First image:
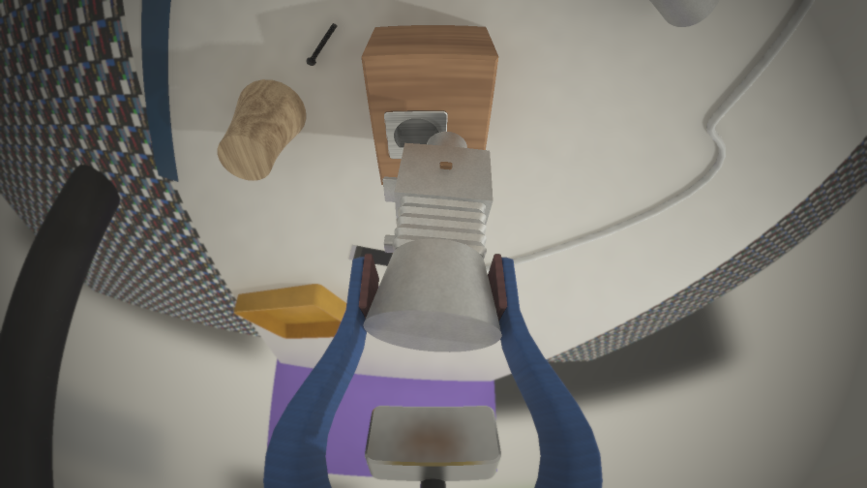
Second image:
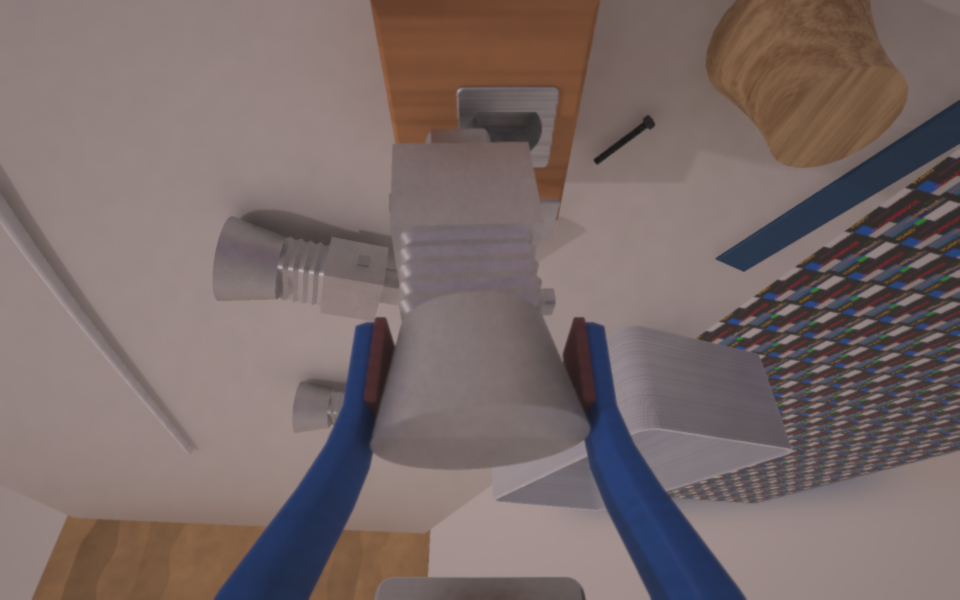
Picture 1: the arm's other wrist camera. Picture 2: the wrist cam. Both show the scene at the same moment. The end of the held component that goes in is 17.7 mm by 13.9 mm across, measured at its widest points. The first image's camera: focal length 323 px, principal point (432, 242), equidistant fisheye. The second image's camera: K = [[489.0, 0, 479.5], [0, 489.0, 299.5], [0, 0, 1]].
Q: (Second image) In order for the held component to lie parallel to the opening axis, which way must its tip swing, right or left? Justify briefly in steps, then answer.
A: Tip at (458, 143)
50 mm back along its center line: (469, 296)
If it were straight, that would be at (452, 296)
The difference has a component of 17.5 px right
At about 4.61 px/mm, that's 17.5 / 4.61 = 3.8 mm
Its rear end leans asin(3.8 / 50) = 4° that way, so its tip points left
Answer: right

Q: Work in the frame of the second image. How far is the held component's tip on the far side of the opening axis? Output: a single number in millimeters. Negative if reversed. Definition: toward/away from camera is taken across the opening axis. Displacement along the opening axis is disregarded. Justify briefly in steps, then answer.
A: The second image: tip at (458, 143), opening at (505, 131)
The first image: tip at (446, 146), opening at (416, 136)
Let g be the gap along the axis, d the offset away from the second image's camera, and s the offset to the right in the second image
s ≈ -13.3 mm
In the second image it looks 2.2 mm out along the axis: 0.61 g + 0.79 d + 0.06 s = 2.2
In the first image it looks 3.6 mm out along the axis: 0.62 g - 0.78 d + 0.07 s = 3.6
Solving: g = 6.1 mm, d = -0.9 mm
Answer: -0.9

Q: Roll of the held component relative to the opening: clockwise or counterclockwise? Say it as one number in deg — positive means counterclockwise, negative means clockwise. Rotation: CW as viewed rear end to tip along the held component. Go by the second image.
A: -3

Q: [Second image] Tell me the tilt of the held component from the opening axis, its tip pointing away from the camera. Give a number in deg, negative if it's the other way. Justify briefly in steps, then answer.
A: If it were straight, the held component would be seen about 39° from end-on
It's seen about 39° from end-on
Its rear end leans 39 - 39 = 0°
Answer: 0
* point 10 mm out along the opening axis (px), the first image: (415, 151)
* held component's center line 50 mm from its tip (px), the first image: (439, 242)
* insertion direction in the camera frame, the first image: [0.00, -0.84, 0.55]
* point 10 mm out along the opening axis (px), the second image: (507, 155)
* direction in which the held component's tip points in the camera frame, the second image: [-0.08, -0.84, 0.54]
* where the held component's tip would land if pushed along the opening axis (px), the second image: (458, 129)
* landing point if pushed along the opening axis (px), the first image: (446, 138)

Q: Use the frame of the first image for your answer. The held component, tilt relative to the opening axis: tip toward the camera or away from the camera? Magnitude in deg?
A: 0 deg
